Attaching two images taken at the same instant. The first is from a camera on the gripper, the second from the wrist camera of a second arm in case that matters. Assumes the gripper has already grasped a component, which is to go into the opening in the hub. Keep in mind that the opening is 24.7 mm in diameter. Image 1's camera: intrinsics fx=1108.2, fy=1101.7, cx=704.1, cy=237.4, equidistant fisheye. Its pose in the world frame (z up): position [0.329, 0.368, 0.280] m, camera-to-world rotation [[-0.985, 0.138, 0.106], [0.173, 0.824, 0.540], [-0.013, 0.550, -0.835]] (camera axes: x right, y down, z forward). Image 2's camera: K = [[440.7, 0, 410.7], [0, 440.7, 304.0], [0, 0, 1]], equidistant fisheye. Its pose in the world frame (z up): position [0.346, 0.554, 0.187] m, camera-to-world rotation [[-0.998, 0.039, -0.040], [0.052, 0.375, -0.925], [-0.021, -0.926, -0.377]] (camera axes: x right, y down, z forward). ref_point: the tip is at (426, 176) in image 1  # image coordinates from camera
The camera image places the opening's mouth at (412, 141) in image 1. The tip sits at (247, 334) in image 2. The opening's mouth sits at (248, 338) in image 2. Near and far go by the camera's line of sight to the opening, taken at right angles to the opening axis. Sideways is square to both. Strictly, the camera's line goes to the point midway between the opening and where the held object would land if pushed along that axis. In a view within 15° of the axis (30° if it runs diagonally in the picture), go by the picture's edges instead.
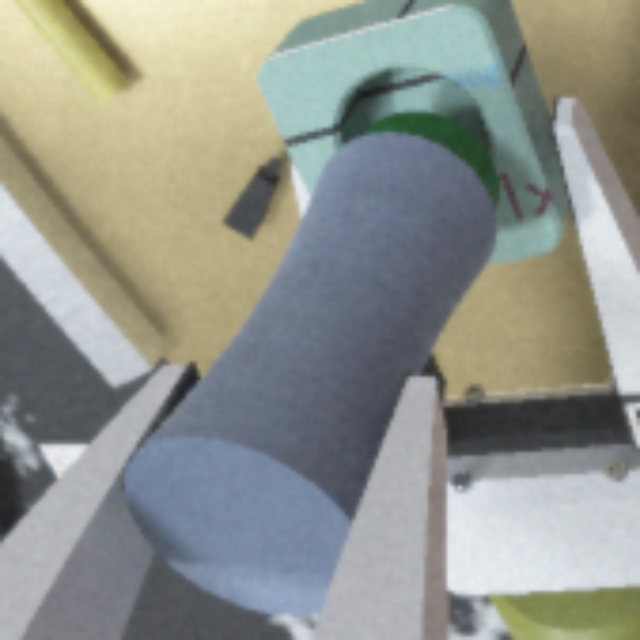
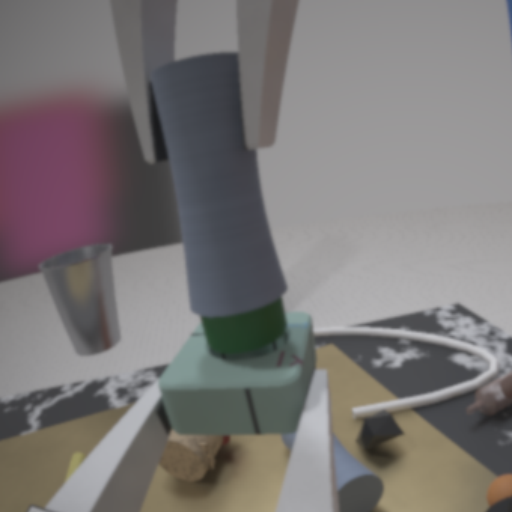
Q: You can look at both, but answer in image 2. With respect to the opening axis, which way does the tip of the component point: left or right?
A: Right
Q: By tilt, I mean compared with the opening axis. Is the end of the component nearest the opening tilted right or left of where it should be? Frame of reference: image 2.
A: right
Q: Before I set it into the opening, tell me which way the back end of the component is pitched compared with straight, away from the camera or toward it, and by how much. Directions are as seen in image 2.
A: Away from the camera by 1.7°
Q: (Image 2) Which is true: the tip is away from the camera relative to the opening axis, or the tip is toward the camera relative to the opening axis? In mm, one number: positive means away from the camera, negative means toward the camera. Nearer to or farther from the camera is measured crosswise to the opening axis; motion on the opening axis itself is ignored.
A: -5
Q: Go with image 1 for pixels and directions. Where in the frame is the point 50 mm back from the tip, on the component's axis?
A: (316, 384)
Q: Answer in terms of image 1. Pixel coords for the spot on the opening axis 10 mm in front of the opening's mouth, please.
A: (396, 173)
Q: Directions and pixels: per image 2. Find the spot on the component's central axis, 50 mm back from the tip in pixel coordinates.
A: (213, 158)
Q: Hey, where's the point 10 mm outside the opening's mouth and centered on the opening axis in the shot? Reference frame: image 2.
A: (242, 308)
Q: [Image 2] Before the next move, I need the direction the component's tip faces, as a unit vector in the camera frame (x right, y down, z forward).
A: [0.08, 0.93, 0.37]
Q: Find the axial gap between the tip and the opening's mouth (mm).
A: 4 mm
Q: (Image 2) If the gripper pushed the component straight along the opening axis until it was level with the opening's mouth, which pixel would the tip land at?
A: (249, 345)
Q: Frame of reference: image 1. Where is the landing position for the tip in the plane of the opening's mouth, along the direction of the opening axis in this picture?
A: (431, 165)
